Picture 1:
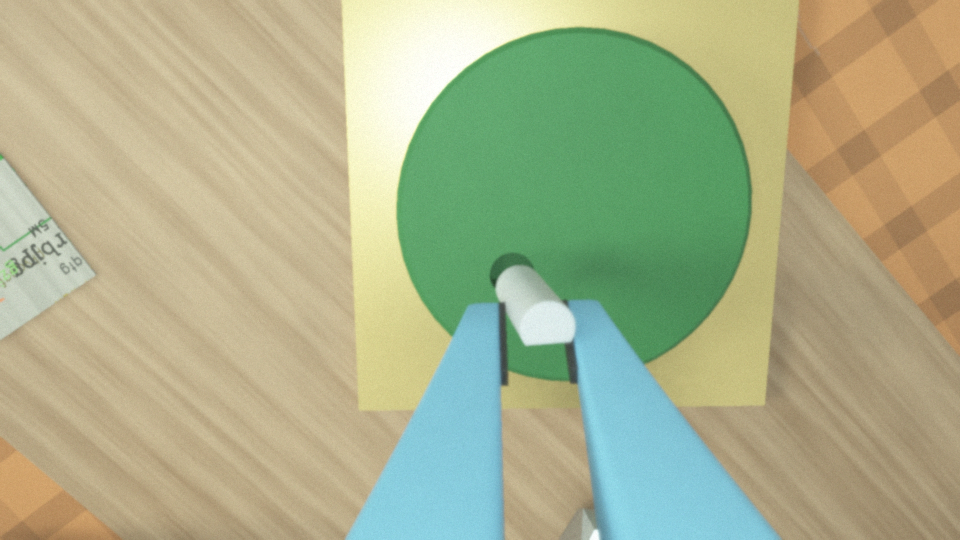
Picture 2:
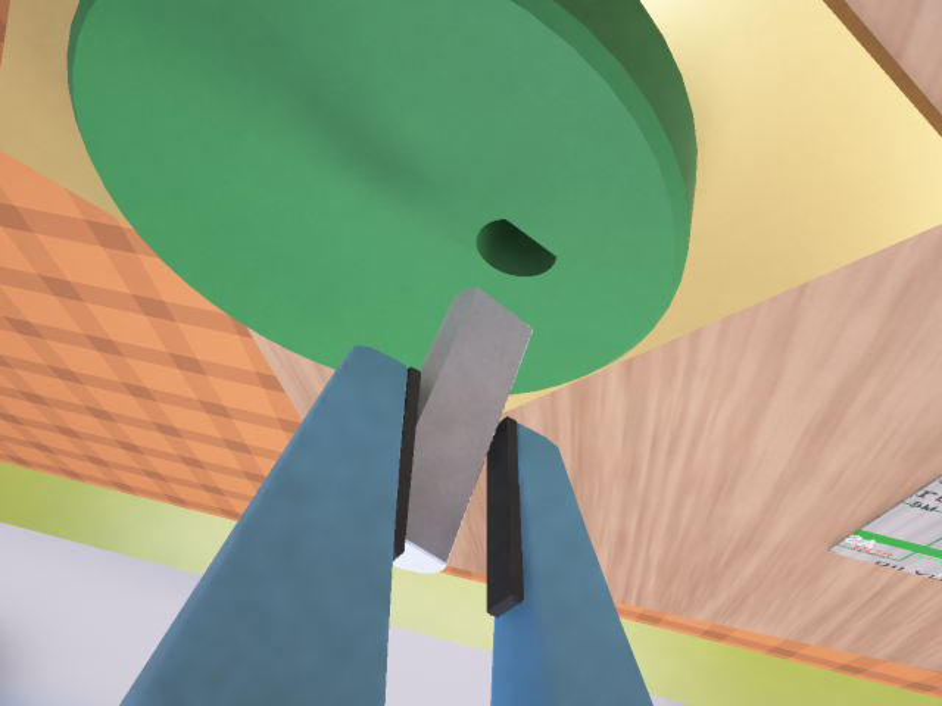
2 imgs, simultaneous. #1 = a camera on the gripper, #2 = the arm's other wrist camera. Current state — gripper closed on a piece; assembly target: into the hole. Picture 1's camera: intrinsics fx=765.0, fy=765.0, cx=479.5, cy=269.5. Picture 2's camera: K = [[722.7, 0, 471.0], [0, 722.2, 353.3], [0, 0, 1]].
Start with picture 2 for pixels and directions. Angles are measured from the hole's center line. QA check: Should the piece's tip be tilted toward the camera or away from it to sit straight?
The tip should be tilted 2.8° toward the camera.
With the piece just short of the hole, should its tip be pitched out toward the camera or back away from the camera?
Out toward the camera
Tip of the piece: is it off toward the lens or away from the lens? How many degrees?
Away from the lens, 2.8°
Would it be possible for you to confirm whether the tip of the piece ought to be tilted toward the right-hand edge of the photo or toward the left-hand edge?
It ought to be tilted toward the left-hand edge.
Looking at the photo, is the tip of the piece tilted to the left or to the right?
To the right.
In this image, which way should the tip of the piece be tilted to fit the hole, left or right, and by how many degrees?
Left, 5.0 degrees
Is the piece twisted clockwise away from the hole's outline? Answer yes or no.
No
